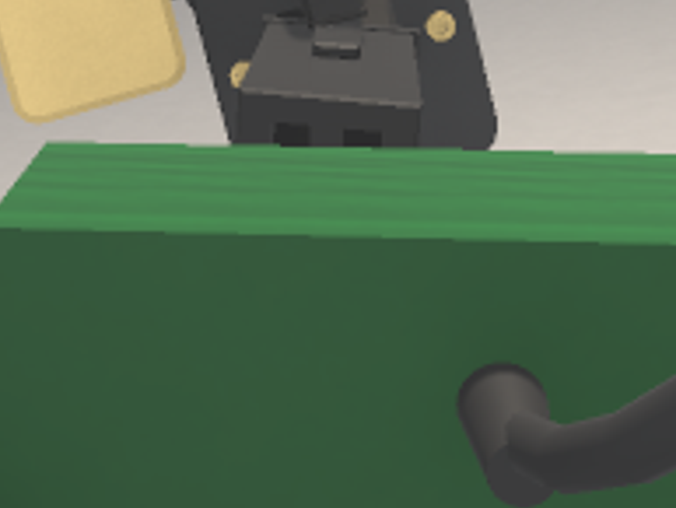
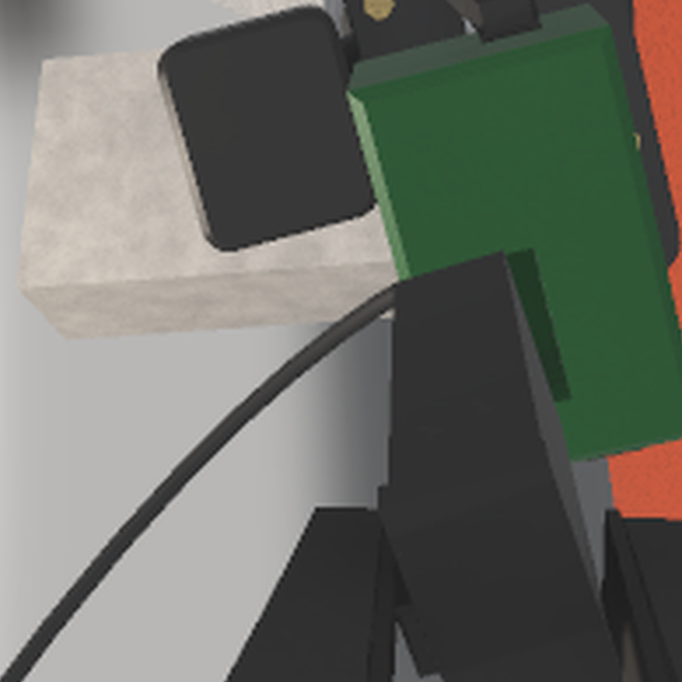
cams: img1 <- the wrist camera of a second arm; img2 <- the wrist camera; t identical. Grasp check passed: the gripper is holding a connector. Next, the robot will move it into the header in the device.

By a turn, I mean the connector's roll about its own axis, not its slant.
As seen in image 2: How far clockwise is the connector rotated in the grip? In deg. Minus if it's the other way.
-18
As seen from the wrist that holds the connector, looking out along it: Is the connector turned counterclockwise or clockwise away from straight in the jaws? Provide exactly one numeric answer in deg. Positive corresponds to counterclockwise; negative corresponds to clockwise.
18
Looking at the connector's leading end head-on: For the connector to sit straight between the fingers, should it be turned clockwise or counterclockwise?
counterclockwise
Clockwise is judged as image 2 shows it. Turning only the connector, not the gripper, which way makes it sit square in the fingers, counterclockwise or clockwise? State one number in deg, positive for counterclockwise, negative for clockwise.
-18
